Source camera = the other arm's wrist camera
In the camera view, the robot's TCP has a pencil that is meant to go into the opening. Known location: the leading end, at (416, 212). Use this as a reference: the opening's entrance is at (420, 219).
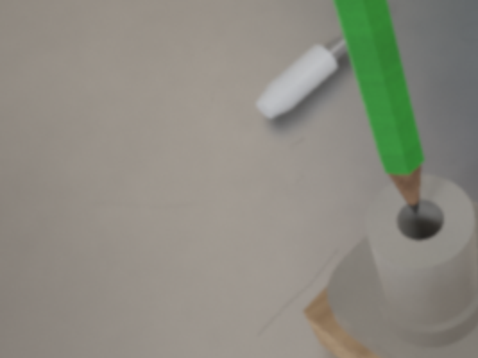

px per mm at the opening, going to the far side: 4.0
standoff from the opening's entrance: 2 mm
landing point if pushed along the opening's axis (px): (416, 216)

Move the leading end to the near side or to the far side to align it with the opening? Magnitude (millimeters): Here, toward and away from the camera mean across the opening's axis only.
1 mm to the near side

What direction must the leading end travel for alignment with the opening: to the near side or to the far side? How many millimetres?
1 mm to the near side

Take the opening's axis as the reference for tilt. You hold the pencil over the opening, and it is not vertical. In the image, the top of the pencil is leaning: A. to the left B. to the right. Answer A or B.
A

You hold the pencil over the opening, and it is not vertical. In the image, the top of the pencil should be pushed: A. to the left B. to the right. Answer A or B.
B

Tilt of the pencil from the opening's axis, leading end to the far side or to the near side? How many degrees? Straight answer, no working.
11.5° to the near side

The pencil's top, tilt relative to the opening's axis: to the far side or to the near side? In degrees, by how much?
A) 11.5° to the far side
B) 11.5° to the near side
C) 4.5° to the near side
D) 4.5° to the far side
A
